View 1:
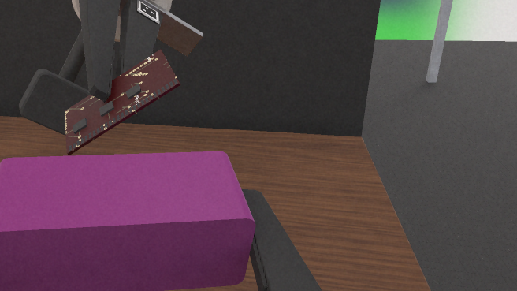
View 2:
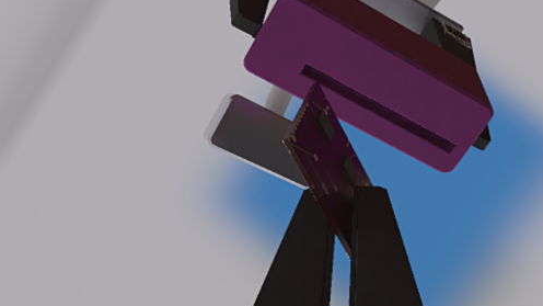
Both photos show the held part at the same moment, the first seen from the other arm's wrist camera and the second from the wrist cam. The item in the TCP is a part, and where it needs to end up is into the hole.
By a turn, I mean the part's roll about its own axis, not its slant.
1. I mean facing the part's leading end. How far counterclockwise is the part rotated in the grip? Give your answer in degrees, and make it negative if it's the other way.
-26
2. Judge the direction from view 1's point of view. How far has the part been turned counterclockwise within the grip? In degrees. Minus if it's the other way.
-26
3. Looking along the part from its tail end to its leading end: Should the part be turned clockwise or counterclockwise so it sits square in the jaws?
clockwise
